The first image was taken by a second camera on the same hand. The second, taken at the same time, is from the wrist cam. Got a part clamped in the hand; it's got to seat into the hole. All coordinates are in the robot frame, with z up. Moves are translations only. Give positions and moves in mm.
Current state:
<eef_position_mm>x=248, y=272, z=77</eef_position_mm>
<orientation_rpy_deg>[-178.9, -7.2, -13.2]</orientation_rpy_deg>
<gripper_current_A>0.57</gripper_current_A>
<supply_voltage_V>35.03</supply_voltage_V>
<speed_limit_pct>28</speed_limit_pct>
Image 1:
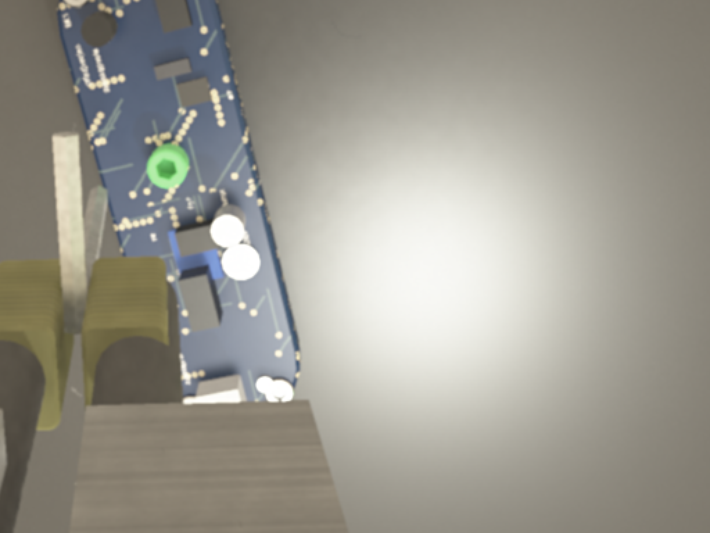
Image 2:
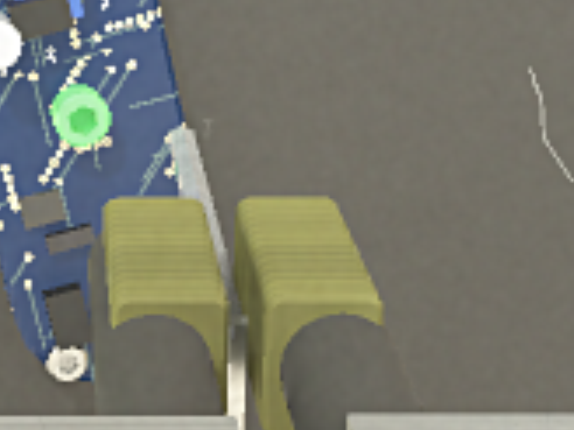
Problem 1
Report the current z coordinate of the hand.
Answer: 77 mm
